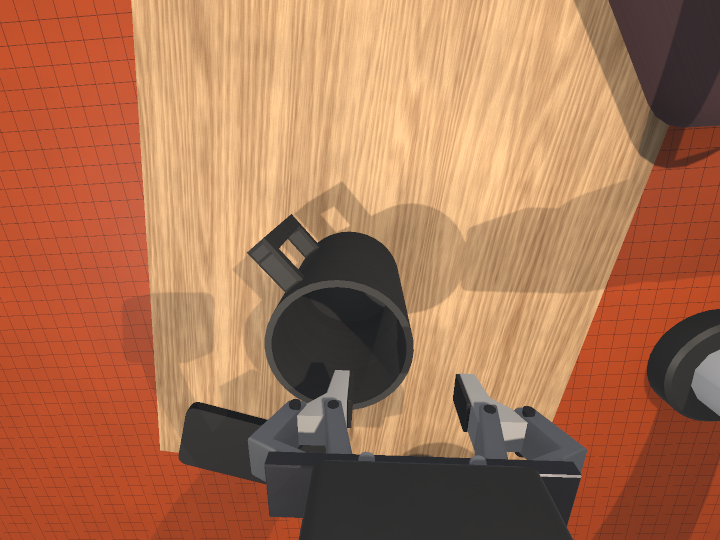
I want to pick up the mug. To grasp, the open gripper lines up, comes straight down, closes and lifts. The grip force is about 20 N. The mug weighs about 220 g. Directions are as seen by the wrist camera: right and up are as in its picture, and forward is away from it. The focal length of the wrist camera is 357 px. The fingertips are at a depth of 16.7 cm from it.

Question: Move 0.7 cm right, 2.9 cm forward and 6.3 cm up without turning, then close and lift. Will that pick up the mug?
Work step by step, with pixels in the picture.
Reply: Open fingertips: (366, 253) and (452, 255)
Their height above the table: 6.3 cm
Way in: a finger hits the mug at (362, 288).
Answer: No.

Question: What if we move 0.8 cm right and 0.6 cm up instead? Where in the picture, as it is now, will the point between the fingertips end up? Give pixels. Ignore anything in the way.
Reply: (420, 371)

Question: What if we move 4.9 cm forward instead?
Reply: (393, 358)

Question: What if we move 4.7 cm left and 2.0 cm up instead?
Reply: (303, 342)

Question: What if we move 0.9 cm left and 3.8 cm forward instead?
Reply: (379, 362)
